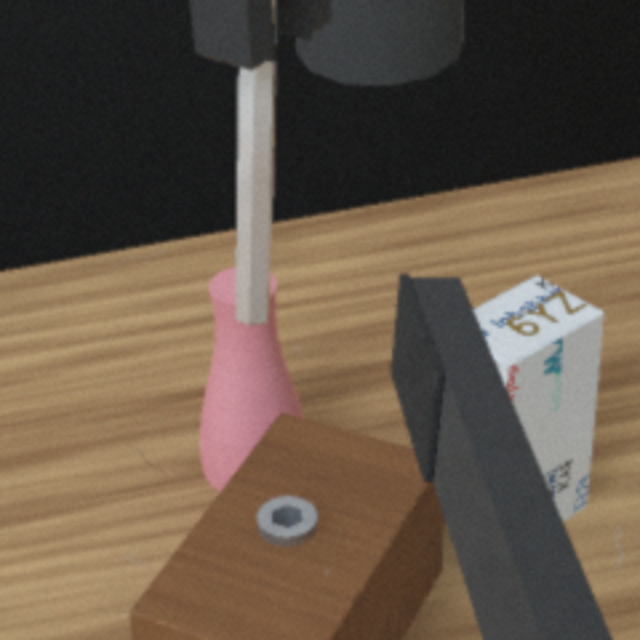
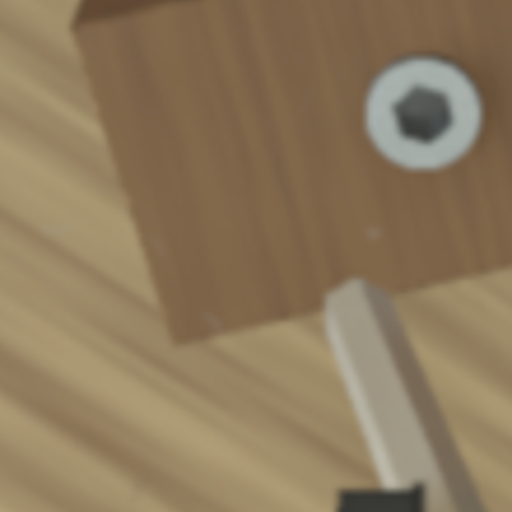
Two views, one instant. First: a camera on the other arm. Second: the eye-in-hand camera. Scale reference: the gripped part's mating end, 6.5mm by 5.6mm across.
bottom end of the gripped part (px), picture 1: (252, 318)
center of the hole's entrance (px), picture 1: (287, 516)
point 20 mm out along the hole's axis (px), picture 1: (283, 439)
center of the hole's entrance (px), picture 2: (423, 114)
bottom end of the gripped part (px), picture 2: (356, 310)
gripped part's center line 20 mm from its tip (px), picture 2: (392, 396)
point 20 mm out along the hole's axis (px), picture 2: (424, 181)
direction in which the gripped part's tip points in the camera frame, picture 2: [-0.17, -0.45, 0.88]
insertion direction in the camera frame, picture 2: [-0.01, -0.50, 0.87]
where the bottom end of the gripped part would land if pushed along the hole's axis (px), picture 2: (363, 113)
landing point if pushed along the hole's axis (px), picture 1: (266, 533)
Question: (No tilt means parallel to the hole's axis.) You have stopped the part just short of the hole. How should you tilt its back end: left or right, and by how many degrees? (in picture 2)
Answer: Left, 9°
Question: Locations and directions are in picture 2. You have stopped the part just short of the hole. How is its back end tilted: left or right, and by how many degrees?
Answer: Right, 9°
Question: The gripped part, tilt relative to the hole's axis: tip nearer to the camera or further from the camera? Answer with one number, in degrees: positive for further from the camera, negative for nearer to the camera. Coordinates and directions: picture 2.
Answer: 3
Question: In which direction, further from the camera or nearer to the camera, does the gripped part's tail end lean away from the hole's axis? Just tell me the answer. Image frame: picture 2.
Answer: nearer
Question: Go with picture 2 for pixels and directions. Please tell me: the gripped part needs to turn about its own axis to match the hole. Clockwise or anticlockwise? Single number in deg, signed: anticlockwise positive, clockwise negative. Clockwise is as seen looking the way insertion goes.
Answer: 14
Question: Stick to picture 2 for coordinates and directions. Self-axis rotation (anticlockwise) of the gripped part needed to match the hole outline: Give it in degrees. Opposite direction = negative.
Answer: 14
